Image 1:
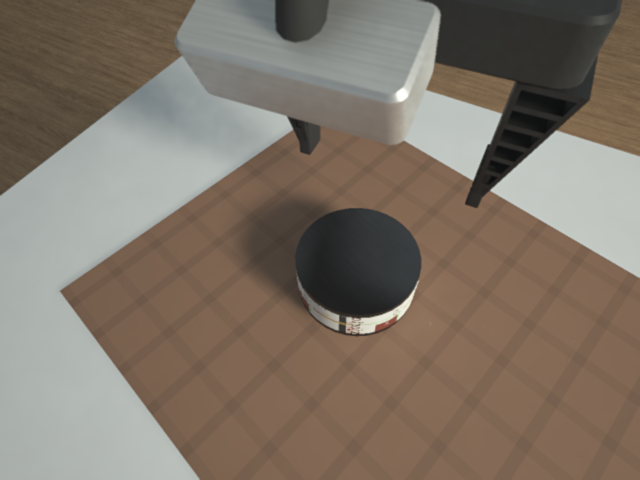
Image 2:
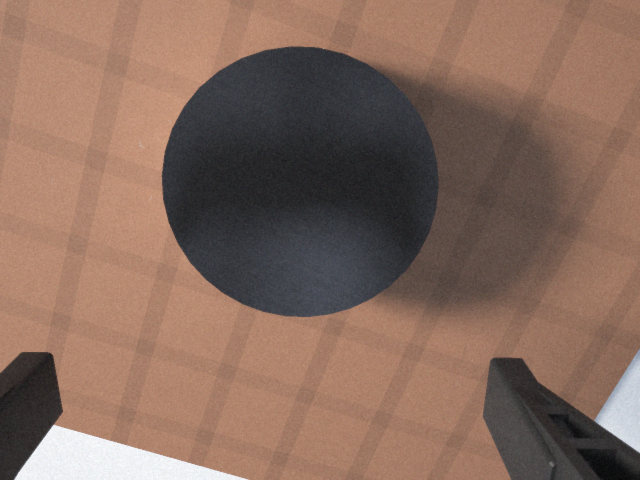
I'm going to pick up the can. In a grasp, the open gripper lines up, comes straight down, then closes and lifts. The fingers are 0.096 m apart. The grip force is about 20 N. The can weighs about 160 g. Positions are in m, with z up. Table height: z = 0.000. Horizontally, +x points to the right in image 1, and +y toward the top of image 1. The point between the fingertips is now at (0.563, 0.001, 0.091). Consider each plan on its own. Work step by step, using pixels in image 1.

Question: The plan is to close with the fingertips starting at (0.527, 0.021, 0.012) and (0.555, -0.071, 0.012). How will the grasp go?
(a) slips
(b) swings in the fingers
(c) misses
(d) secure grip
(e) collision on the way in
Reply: Open fingertips: (330, 223) and (373, 335)
Their height above the table: 0.012 m
Way in: clear.
The fingers overlap it by 0.023 m from their tips.
Width at the pads: 0.084 m
Once gripped, the pads press on it head-on.
Weight: about 160 g
Center of mass: (356, 269), 0.005 m horizontally from the middle of where it's gripped
The pads can hold that.
Answer: d

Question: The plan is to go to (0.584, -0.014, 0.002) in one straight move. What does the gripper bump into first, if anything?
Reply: Path of the gripper's tip: (387, 169) to (406, 267)
Height above the table: 0.091 m to 0.002 m
After 0.059 m, a finger hits the can at (324, 219).
Answer: The can

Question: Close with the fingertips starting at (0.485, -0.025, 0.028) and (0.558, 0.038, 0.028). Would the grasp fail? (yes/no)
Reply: Open fingertips: (269, 264) and (368, 192)
Their height above the table: 0.028 m
Way in: clear.
The fingers overlap it by 0.007 m from their tips.
They meet a corner or a slope.
That's too steep for friction to hold.
Answer: yes

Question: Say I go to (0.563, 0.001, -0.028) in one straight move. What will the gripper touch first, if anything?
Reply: Path of the gripper's tip: (387, 169) to (373, 270)
Height above the table: 0.091 m to -0.028 m
After 0.093 m, a finger hits the table at (308, 236).
Answer: The table

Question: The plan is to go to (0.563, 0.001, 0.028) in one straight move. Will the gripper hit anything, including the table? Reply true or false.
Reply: Path of the gripper's tip: (387, 169) to (378, 231)
Height above the table: 0.091 m to 0.028 m
Nothing is in the way.
Answer: false

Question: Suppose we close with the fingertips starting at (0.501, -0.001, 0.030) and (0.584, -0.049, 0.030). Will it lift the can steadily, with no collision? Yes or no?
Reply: Open fingertips: (293, 233) and (417, 291)
Their height above the table: 0.030 m
Way in: clear.
The fingers overlap it by 0.005 m from their tips.
Width at the pads: 0.084 m
Once gripped, the pads press on it head-on.
Weight: about 160 g
Center of mass: (356, 269), 0.002 m horizontally from the middle of where it's gripped
The pads can hold that.
Answer: Yes
